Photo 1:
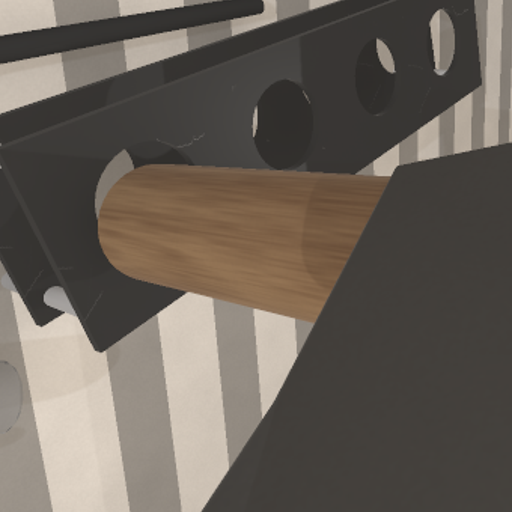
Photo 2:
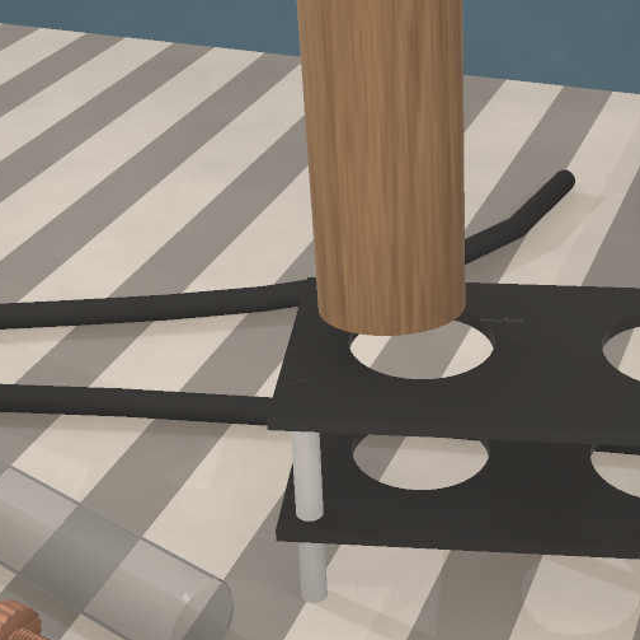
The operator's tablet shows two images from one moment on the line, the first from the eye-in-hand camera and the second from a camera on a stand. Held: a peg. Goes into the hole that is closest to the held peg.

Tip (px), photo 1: (159, 222)
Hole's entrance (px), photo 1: (152, 197)
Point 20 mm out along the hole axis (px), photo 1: (210, 210)
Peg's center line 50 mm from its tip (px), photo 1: (317, 245)
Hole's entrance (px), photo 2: (421, 340)
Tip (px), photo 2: (391, 305)
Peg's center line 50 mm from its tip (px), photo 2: (380, 13)
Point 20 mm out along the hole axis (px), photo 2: (422, 240)
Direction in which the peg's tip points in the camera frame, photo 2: [0.04, 0.86, 0.51]
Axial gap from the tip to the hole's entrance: 8 mm
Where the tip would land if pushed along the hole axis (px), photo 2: (392, 345)
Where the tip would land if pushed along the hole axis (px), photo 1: (136, 216)
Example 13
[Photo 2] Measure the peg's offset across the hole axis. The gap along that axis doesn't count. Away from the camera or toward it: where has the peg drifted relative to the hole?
Toward it
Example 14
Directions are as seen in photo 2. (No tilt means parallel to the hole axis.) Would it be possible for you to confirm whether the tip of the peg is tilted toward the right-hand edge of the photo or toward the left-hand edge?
It is tilted toward the right-hand edge.
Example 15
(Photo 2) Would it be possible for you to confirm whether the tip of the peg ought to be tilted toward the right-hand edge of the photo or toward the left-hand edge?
It ought to be tilted toward the left-hand edge.
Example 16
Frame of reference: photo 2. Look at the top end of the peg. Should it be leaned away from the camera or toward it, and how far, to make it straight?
Toward the camera, 6 degrees
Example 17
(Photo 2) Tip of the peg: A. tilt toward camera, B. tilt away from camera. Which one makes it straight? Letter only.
B
